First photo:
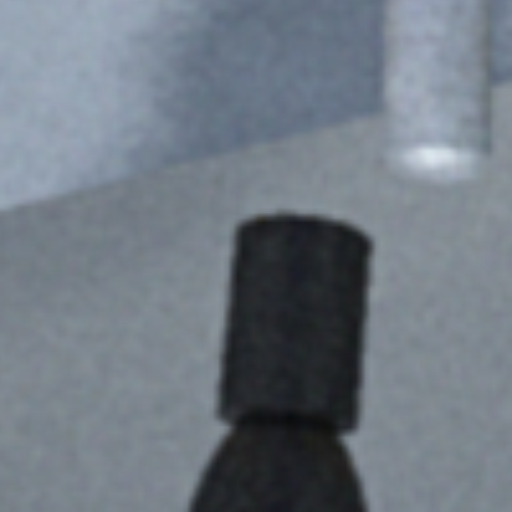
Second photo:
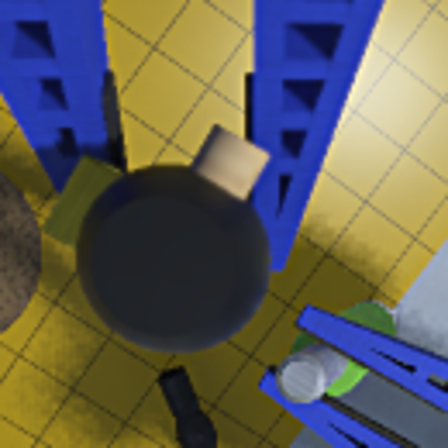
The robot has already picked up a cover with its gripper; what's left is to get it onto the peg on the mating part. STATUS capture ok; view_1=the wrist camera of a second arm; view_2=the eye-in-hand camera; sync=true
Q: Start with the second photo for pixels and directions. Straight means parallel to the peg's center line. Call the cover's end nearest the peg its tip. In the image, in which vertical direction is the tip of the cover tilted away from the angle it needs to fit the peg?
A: Up
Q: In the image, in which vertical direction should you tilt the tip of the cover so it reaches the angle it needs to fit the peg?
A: Down
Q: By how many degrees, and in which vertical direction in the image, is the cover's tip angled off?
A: 3.3° up
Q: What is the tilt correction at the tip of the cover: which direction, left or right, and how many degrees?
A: Right, 9.9°
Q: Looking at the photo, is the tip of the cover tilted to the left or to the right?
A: To the left.
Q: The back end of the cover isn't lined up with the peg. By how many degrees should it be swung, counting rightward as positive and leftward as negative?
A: -9.9°
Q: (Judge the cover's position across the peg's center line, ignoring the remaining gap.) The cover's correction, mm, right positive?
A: 16 mm
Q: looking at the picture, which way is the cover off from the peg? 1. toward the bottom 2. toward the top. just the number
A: 2
